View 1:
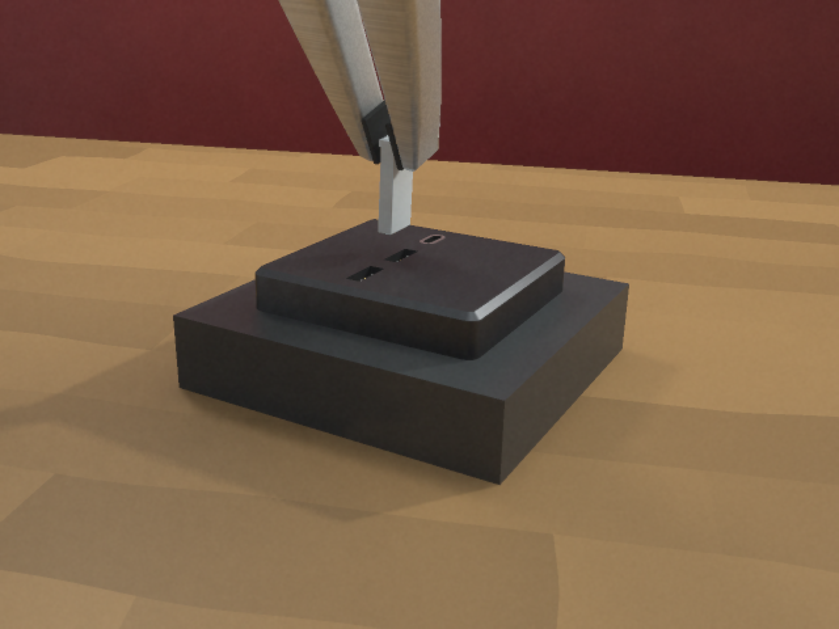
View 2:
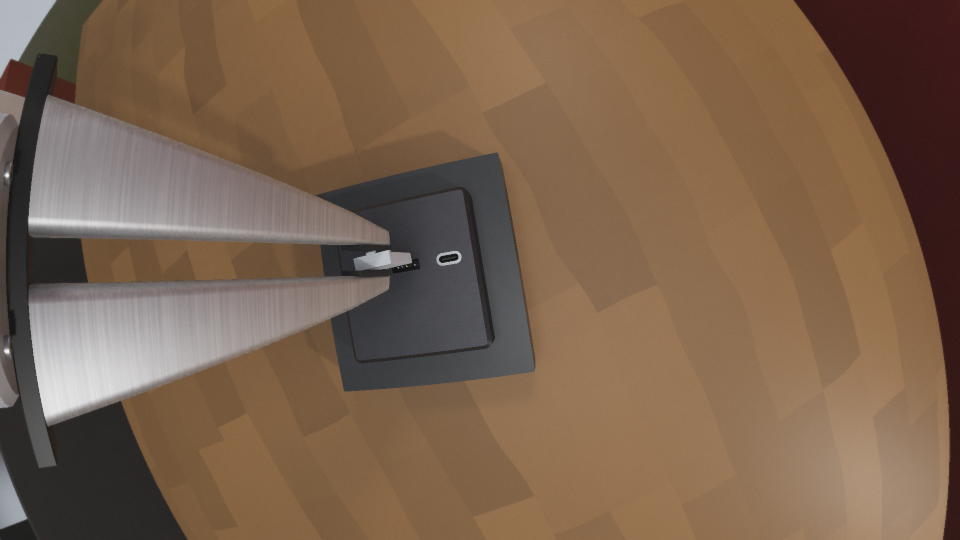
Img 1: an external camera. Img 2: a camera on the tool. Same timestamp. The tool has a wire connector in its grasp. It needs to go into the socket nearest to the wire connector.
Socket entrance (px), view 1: (400, 255)
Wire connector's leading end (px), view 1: (394, 228)
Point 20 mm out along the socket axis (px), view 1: (401, 191)
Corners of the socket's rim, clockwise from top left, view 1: (382, 259), (405, 248), (418, 251), (396, 262)
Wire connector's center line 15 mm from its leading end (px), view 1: (396, 180)
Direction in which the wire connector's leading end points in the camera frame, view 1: [-0.05, 0.92, 0.38]
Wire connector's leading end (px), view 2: (397, 260)
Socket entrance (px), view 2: (405, 266)
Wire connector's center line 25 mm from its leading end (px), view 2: (374, 261)
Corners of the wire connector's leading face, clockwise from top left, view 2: (382, 259), (410, 252), (412, 262), (384, 269)
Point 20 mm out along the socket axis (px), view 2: (389, 264)
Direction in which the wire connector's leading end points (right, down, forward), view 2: [0.15, 0.00, 0.99]
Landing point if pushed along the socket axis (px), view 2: (403, 261)
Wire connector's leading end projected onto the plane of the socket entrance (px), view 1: (394, 254)

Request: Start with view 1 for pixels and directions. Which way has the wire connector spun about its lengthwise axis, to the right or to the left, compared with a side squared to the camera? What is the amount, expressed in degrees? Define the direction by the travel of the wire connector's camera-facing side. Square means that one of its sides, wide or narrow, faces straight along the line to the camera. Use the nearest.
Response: Left, 27 degrees

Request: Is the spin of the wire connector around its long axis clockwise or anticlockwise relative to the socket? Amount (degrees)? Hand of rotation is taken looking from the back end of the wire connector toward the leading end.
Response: Anticlockwise, 3 degrees

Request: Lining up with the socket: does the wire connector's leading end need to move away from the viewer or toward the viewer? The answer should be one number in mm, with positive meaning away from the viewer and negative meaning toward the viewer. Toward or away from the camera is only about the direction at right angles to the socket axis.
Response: -0.6

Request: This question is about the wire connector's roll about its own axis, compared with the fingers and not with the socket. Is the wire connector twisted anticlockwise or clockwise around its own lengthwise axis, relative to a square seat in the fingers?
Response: Anticlockwise

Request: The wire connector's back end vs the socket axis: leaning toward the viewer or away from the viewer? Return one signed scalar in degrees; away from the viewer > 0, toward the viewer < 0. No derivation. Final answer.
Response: -1

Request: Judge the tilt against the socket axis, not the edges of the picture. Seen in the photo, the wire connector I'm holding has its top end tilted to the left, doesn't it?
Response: No
